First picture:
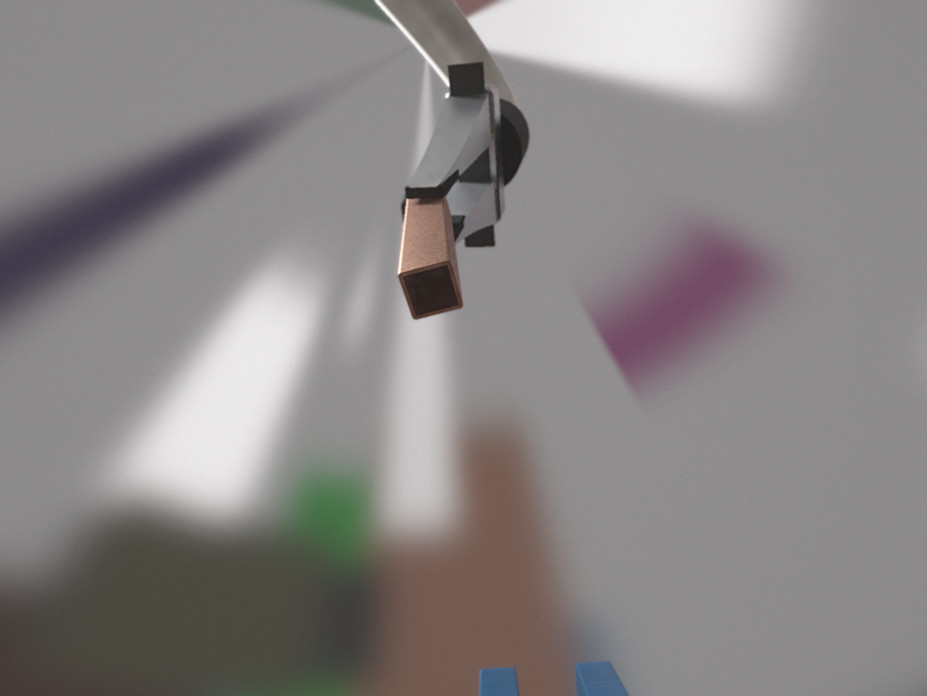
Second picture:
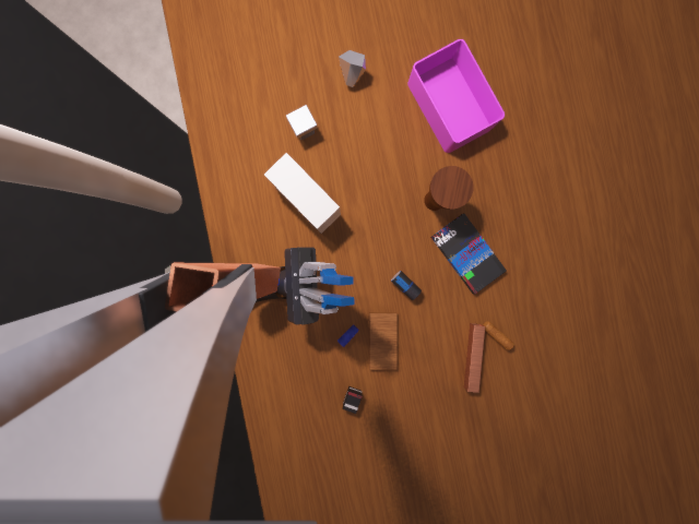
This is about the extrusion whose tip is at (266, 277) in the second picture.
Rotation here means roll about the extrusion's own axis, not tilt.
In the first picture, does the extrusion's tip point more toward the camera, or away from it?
toward
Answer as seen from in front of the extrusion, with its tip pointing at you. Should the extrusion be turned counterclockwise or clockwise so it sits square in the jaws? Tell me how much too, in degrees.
clockwise, 9 degrees
